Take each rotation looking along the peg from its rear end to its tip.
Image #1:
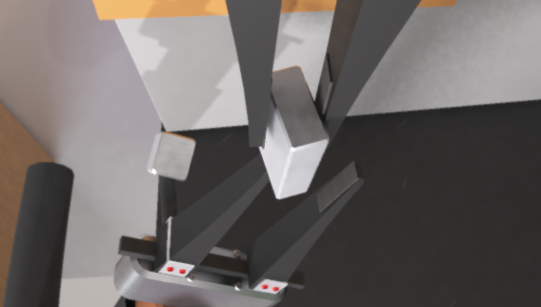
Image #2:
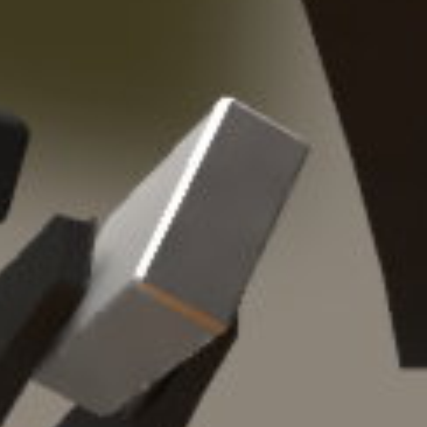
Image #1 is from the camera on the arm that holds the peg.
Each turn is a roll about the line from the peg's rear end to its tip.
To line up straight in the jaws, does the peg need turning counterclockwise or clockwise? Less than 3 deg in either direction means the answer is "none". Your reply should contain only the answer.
Clockwise
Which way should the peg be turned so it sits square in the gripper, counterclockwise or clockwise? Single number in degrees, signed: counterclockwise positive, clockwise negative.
-16
